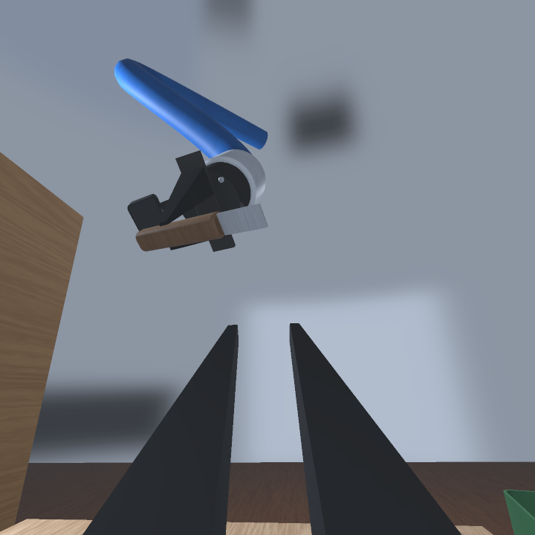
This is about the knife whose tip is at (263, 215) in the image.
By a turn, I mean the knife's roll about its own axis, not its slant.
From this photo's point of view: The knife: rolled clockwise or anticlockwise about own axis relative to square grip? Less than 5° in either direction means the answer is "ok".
ok
